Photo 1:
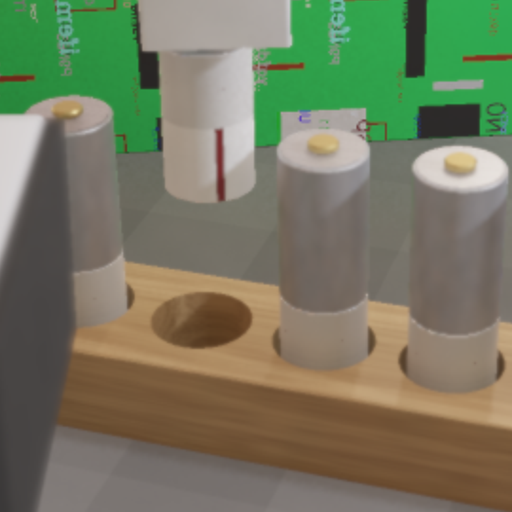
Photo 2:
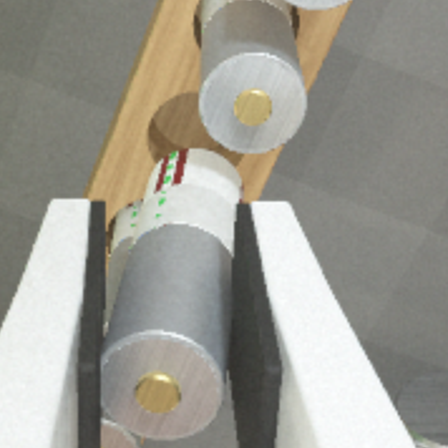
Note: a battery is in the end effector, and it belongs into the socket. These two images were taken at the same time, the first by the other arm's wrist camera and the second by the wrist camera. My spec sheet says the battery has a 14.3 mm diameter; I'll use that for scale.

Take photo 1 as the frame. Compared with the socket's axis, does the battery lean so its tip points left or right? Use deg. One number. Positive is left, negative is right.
+1
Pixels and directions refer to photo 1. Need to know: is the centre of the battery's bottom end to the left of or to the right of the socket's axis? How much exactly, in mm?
right, 2.3 mm
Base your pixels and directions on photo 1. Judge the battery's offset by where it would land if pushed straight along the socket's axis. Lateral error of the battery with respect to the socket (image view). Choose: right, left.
Right
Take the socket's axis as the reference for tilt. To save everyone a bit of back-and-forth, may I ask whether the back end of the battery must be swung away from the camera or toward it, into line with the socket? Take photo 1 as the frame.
Toward
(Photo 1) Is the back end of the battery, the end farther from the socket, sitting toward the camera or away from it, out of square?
Away from it
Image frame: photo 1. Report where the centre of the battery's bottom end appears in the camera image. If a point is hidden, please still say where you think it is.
(209,185)
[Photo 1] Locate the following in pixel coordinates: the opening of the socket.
(201,319)
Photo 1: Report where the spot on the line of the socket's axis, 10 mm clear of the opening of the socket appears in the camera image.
(199,268)
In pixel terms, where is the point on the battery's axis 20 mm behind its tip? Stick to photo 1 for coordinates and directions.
(206,67)
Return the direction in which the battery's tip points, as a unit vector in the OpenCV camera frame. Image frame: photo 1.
[0.00, 0.91, 0.41]
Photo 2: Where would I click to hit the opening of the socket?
(197,138)
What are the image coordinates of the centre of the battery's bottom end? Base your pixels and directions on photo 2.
(195,191)
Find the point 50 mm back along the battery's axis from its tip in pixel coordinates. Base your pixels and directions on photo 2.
(158,389)
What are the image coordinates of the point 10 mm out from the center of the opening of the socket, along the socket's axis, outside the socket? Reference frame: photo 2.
(196,163)
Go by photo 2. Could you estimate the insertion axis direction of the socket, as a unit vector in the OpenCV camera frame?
[0.05, -0.47, 0.88]
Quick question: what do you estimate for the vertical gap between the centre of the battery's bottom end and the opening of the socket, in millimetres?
25.5 mm
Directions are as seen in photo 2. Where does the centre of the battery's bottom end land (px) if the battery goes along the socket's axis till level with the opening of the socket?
(197,125)
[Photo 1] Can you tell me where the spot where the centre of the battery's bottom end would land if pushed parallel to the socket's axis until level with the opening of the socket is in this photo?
(215,319)
